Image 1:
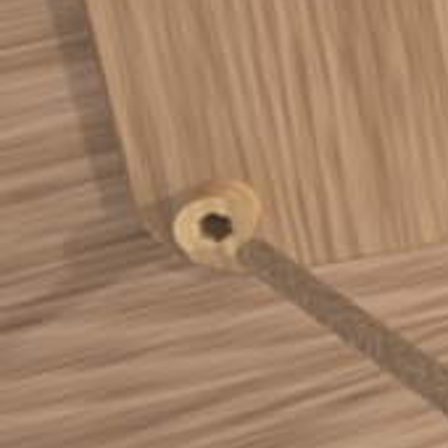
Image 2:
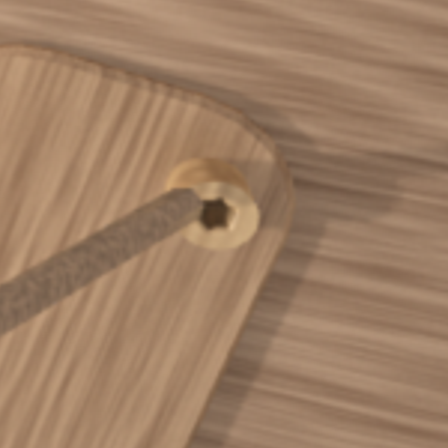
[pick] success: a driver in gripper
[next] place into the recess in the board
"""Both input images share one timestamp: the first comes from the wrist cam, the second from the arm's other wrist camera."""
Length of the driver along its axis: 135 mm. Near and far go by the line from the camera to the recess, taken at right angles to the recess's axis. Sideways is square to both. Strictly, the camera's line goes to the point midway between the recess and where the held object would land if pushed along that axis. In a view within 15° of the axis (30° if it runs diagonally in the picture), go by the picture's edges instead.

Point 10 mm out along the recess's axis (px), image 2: x=234, y=268
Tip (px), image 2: x=187, y=202
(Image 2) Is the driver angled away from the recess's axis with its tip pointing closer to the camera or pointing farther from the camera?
Farther
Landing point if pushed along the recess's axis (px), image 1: x=255, y=237
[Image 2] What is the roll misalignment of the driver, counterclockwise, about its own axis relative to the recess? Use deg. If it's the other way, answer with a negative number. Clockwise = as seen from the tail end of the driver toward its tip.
0
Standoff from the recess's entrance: 3.1 mm
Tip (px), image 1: x=250, y=251
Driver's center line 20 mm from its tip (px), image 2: x=95, y=255
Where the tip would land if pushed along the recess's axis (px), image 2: x=182, y=187
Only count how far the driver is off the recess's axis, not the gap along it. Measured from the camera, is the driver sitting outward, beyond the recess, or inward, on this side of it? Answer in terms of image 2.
Inward
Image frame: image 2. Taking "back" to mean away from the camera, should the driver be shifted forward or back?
back
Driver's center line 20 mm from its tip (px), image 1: x=336, y=312
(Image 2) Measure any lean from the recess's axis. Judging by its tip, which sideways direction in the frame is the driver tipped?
Right
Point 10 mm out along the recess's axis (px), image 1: x=195, y=272
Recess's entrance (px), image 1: x=213, y=228
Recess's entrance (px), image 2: x=215, y=215
